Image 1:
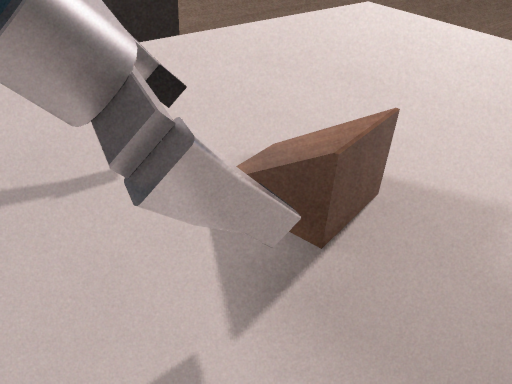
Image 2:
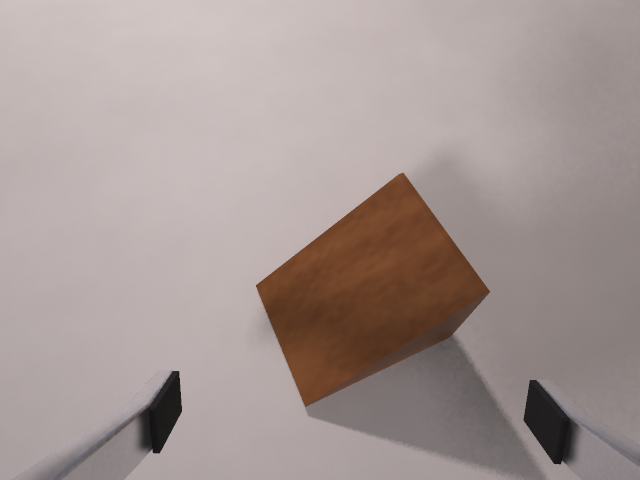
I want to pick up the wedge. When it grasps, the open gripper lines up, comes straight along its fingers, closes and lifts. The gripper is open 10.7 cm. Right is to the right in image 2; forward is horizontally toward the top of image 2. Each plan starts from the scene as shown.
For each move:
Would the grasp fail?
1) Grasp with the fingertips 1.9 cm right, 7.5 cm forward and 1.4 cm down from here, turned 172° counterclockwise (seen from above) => Yes
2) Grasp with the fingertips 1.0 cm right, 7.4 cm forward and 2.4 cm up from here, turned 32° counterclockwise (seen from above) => Yes
